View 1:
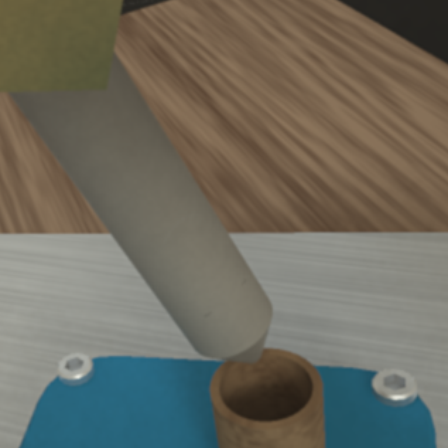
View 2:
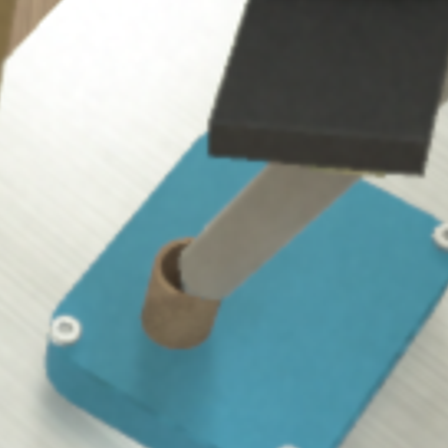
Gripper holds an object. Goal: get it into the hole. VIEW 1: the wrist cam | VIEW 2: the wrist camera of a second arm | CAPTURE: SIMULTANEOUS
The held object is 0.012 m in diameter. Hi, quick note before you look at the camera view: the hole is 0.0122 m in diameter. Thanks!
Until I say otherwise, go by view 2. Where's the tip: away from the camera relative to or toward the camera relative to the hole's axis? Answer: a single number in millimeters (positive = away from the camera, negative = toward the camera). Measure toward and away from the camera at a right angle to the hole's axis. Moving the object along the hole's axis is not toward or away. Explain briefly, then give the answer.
View 2: tip at [188, 288], hole at [192, 268]
View 1: tip at [253, 356], hole at [265, 386]
Let g be the gap along the axis, d the offset away from view 2's camera, and s the offset to the right in view 2
s ≈ 0.5 mm
In view 2 it looks -3.8 mm out along the axis: 0.63 g + 0.78 d = -3.8
In view 1 it looks 4.2 mm out along the axis: 0.69 g - 0.72 d - 0.1 s = 4.2
Solving: g = 0.6 mm, d = -5.3 mm
=> -5.3
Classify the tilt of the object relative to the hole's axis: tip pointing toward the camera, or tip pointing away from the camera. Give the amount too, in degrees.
Away, 1°
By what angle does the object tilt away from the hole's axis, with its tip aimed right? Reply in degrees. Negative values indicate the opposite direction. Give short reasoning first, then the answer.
Tip at [188, 288]
30 mm back along its center line: [277, 204]
If it were straight, that would be at [221, 181]
The difference has a component of 61.3 px right
At about 5.96 px/mm, that's 61.3 / 5.96 = 10.3 mm
Its top leans asin(10.3 / 30) = 20° that way, so its tip points left
=> -20
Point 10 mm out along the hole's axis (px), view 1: [259, 331]
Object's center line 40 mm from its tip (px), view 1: [106, 139]
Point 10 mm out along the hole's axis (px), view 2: [202, 234]
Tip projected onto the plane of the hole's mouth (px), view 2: [188, 290]
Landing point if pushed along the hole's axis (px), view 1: [253, 359]
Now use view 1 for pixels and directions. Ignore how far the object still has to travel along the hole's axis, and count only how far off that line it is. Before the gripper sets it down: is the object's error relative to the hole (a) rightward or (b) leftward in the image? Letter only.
b
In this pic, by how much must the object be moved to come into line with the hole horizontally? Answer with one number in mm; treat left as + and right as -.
-1.2 mm
